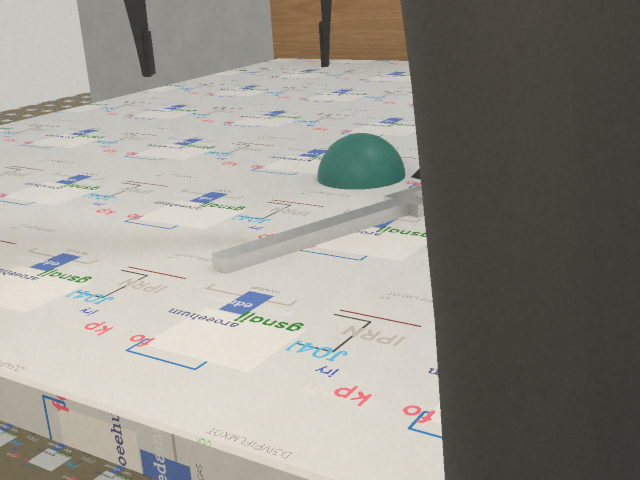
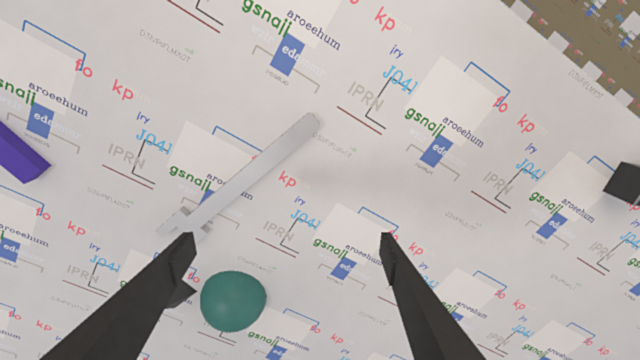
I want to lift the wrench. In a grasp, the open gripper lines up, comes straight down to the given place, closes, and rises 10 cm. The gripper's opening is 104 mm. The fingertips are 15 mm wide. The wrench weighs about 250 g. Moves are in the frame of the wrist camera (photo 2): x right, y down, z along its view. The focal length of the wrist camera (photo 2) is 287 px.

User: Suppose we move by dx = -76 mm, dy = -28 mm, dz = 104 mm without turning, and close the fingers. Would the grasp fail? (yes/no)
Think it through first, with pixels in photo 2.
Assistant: Open fingertips: (162, 188) and (275, 188)
Their height above the table: 5 mm
Way in: clear.
The fingers overlap it by 5 mm from their tips.
Width at the pads: 37 mm
Once gripped, the pads press on it head-on.
Weight: about 250 g
Center of mass: (231, 190), 2 mm horizontally from the middle of where it's gripped
The pads can hold that.
Answer: no
